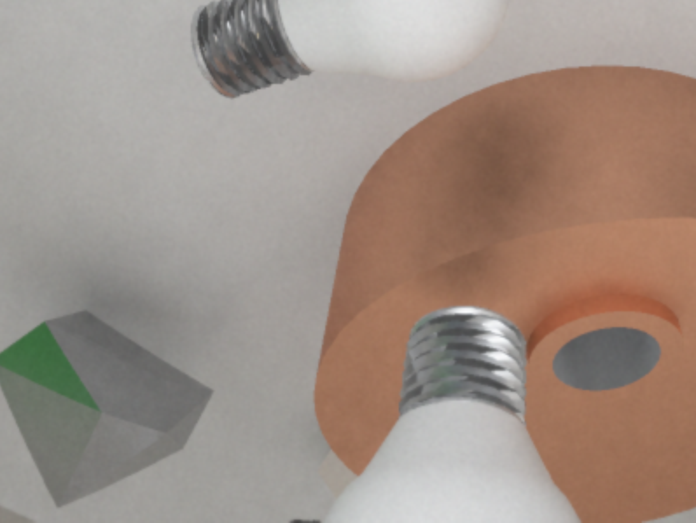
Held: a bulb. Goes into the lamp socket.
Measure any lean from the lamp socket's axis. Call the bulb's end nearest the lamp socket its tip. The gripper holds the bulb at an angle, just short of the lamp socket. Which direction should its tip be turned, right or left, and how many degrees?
Left, 2.2 degrees
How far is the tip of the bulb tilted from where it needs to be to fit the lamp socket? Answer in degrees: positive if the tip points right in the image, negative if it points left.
+2.2°
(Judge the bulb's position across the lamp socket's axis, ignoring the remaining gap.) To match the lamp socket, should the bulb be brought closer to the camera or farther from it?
Farther
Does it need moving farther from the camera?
Yes.
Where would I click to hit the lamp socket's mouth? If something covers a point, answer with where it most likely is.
(606, 360)
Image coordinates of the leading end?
(466, 339)
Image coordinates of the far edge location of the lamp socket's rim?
(606, 390)
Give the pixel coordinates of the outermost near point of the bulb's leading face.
(460, 305)
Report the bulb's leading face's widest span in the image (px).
108
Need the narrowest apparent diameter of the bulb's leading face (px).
64
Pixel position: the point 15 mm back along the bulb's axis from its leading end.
(461, 424)
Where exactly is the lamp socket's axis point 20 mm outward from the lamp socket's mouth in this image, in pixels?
(622, 462)
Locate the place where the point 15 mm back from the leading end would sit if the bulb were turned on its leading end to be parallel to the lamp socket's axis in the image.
(466, 424)
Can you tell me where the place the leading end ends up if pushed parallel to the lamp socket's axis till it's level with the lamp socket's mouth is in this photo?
(467, 309)
